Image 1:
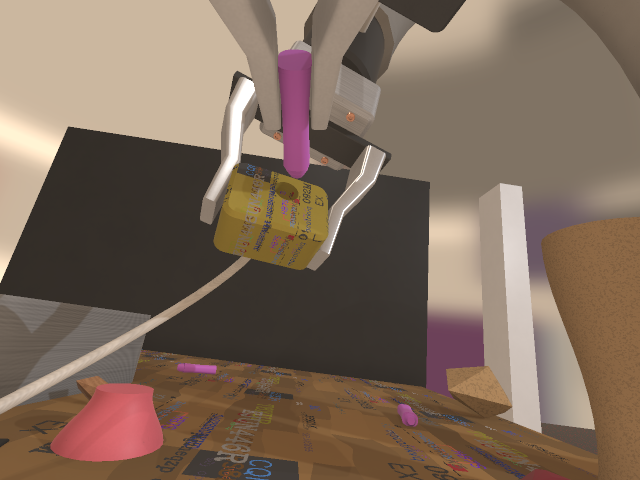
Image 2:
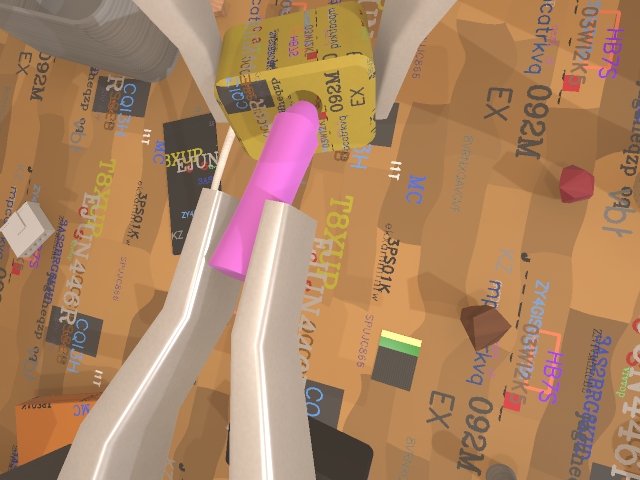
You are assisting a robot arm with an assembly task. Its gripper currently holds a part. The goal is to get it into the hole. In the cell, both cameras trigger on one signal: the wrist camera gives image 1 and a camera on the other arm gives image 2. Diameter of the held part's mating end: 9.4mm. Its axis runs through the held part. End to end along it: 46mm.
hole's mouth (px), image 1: (286, 191)
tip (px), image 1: (296, 173)
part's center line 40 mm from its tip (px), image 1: (295, 78)
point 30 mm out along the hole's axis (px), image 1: (313, 132)
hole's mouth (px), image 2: (303, 106)
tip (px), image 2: (306, 109)
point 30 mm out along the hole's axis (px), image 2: (303, 196)
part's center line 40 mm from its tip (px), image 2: (246, 251)
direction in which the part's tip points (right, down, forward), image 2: [0.32, -0.90, 0.29]
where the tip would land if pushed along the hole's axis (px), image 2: (306, 91)
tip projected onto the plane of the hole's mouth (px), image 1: (291, 184)
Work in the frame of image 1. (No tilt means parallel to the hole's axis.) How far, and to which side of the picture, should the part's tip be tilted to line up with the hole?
19° to the left
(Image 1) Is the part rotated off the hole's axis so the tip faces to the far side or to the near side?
far side
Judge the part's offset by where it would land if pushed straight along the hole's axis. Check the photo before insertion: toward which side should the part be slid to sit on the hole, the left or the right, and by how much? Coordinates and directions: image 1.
The left, 0.7 mm
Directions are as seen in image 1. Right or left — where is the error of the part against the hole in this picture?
Right
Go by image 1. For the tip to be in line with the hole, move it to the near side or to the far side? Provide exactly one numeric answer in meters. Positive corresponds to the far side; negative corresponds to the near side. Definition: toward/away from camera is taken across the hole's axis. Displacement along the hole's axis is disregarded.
-0.0050
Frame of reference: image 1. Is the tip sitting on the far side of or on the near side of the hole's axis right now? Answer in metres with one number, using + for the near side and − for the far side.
-0.0050
